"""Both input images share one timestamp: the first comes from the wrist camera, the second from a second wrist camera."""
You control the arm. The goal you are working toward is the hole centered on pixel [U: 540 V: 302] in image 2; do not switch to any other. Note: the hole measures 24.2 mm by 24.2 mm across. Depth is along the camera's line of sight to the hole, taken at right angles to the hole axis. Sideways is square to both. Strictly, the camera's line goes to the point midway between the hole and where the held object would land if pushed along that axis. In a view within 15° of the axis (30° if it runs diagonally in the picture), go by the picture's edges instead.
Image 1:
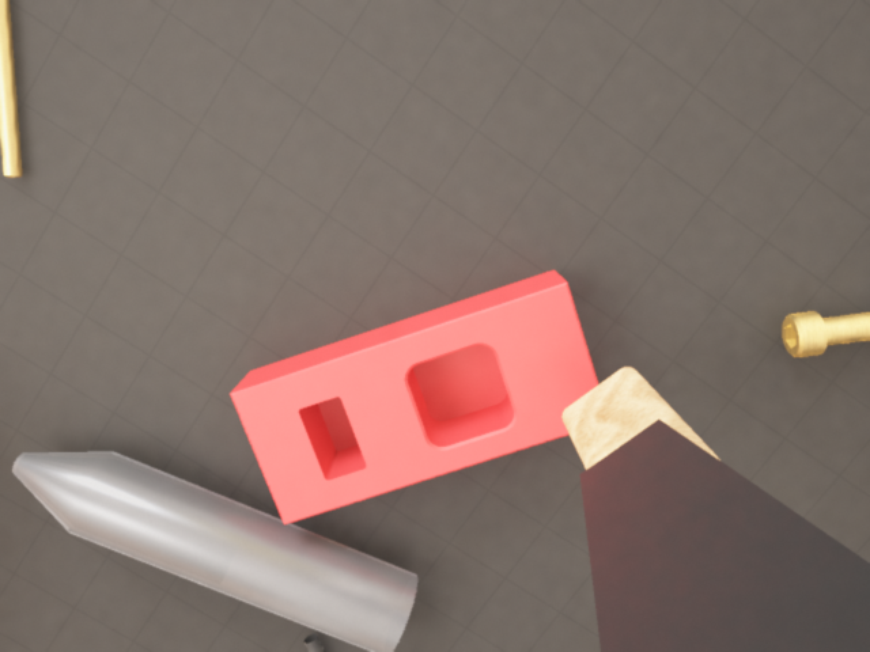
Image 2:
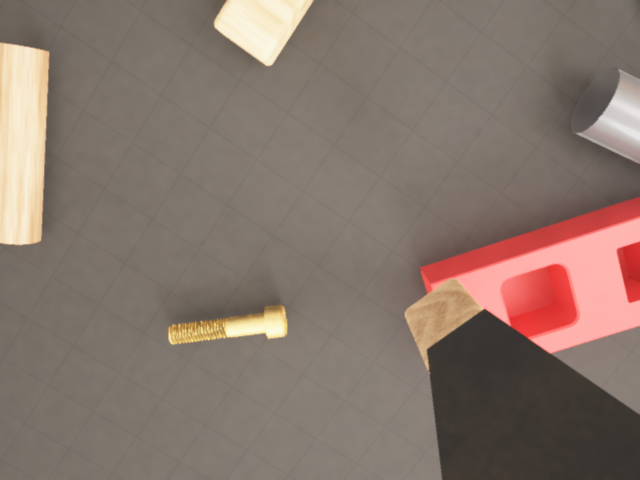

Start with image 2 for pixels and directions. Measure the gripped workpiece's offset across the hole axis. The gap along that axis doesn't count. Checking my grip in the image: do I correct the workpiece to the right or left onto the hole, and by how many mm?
Right, 37.7 mm

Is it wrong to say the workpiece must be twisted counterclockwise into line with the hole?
Yes

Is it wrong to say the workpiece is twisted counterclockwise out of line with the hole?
No
